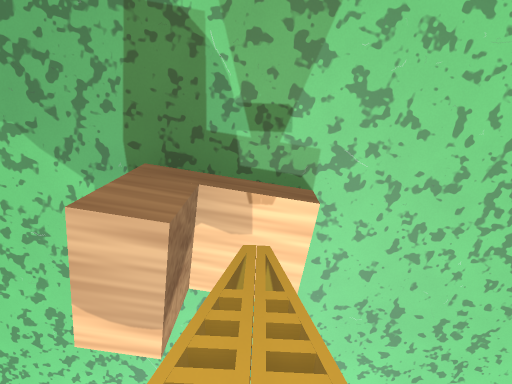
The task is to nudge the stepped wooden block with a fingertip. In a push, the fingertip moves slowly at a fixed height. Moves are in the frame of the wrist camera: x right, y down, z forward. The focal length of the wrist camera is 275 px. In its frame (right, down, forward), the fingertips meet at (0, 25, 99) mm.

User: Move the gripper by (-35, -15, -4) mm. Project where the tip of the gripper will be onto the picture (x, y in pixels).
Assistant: (154, 221)

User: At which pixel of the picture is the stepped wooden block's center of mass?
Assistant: (190, 243)

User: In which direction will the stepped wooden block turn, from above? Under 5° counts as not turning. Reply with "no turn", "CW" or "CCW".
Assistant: CCW
